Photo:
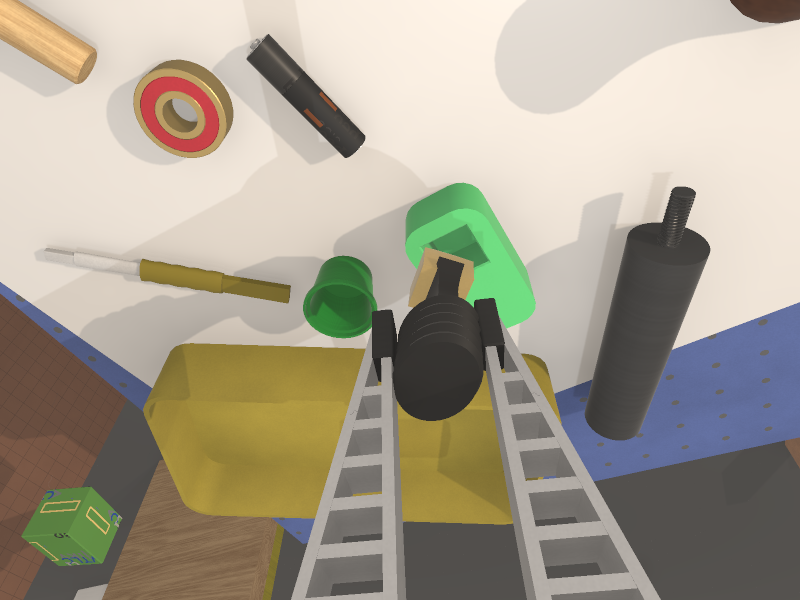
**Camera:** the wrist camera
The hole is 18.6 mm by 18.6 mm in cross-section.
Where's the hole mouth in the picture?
[455, 254]

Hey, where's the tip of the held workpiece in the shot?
[441, 263]

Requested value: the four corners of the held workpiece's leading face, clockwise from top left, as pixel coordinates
[433, 249], [457, 256], [449, 276], [426, 269]

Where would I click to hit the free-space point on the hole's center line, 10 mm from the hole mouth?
[456, 271]

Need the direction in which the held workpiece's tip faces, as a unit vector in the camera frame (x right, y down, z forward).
[0.08, -0.56, 0.83]

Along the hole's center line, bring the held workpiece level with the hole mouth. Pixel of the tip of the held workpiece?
[440, 243]

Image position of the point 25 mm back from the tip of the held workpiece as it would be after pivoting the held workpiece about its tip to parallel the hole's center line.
[444, 310]

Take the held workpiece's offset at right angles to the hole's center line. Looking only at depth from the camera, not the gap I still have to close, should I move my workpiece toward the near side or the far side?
Toward the far side.

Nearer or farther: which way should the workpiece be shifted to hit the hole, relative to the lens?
Farther

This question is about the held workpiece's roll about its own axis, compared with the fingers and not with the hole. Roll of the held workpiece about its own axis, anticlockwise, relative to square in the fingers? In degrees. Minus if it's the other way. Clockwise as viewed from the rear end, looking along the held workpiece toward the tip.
-24

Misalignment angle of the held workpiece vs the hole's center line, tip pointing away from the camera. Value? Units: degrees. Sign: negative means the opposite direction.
6

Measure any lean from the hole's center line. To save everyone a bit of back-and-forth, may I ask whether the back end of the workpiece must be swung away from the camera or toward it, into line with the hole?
Away
